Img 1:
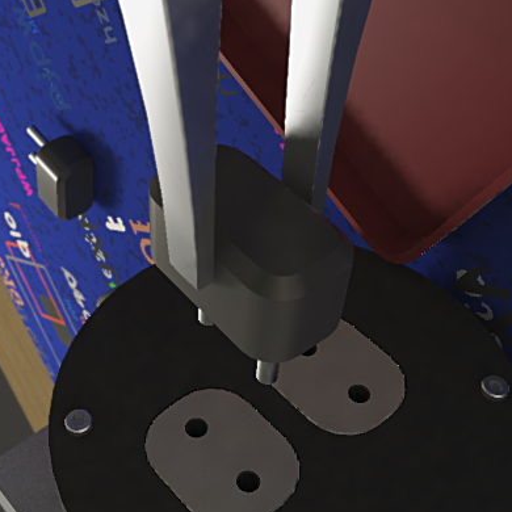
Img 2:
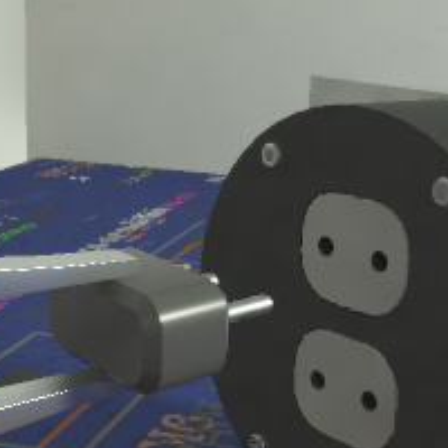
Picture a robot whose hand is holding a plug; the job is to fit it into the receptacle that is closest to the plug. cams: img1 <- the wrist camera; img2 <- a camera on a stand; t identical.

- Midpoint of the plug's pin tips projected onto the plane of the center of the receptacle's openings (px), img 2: [352, 267]
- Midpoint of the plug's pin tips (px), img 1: [237, 347]

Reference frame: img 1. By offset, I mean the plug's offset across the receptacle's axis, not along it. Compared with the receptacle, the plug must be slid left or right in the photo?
Left

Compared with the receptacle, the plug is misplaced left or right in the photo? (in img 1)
Right
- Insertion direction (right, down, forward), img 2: [0.70, -0.14, 0.70]
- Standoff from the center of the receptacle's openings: 39.3 mm
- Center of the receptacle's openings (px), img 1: [221, 454]
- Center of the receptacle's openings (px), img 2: [351, 253]
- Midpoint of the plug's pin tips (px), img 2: [239, 292]
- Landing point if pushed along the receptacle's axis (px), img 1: [231, 443]
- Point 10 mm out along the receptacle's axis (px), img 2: [325, 259]
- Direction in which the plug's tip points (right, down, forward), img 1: [-0.02, 0.68, 0.74]
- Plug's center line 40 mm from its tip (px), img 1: [248, 208]

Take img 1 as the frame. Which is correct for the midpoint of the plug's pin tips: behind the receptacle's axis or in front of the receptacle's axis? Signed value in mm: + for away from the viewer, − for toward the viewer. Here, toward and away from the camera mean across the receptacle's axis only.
2.9
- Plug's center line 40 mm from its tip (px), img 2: [95, 327]

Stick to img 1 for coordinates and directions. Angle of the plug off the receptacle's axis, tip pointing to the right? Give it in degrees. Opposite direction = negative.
-1.0
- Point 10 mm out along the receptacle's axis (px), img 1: [222, 432]

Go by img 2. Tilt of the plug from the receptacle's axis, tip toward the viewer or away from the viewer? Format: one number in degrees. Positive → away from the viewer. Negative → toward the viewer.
-0.5
